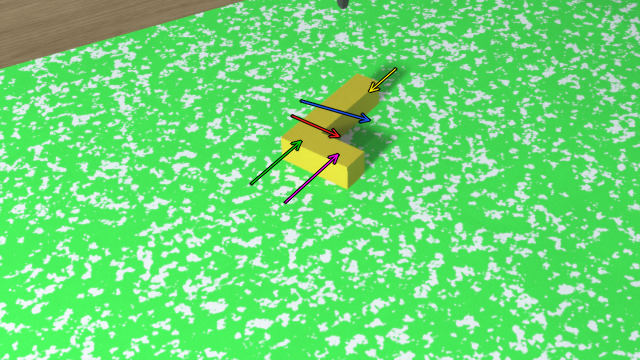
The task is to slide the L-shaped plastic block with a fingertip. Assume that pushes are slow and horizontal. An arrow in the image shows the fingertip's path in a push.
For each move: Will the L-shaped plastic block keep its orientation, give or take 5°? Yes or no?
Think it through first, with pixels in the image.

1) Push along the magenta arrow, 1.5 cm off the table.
Center of mass: (332, 130)
Path: (285, 202) to (337, 154)
Looking along the push, its line passes 2.3 cm right of the center of mass.
Pushing on the right turns it counterclockwise.
Answer: No
